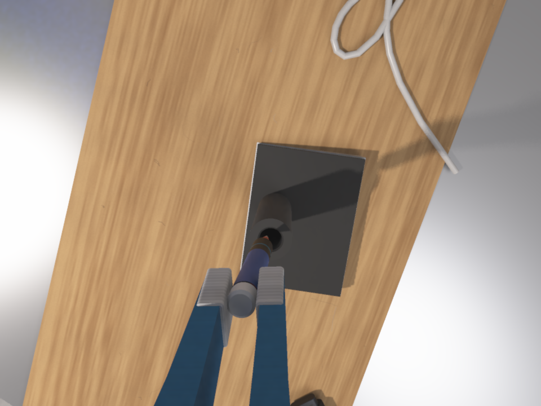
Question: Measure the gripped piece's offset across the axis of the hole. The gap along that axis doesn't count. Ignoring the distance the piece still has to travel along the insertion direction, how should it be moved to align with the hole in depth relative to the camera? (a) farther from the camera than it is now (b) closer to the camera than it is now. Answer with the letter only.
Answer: a
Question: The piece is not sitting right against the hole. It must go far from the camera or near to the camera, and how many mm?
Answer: Far from the camera, by 2.7 mm.
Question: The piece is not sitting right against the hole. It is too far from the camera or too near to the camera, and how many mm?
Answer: Too near to the camera, by 2.7 mm.
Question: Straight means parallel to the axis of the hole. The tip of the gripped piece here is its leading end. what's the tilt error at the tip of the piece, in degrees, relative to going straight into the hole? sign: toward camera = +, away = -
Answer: -2°
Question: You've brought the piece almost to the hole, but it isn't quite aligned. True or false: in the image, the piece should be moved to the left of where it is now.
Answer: False
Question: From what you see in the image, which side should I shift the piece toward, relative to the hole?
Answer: The right
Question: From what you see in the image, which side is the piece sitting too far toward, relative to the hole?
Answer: The left
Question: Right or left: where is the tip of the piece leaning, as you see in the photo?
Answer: right
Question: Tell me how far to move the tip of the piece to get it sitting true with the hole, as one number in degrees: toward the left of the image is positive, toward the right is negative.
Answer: 3°
